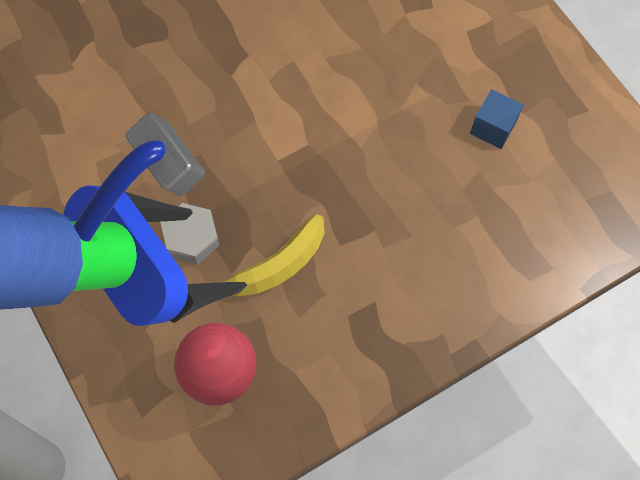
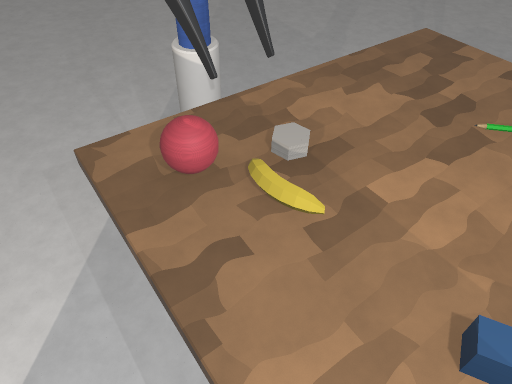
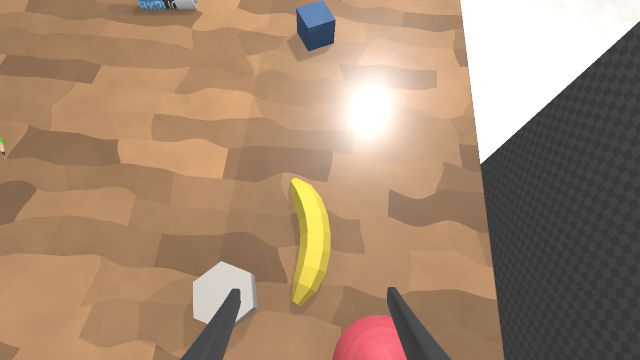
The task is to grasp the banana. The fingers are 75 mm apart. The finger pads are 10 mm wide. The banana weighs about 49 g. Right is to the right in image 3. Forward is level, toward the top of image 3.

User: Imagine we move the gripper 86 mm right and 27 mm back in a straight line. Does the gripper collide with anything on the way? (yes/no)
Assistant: no
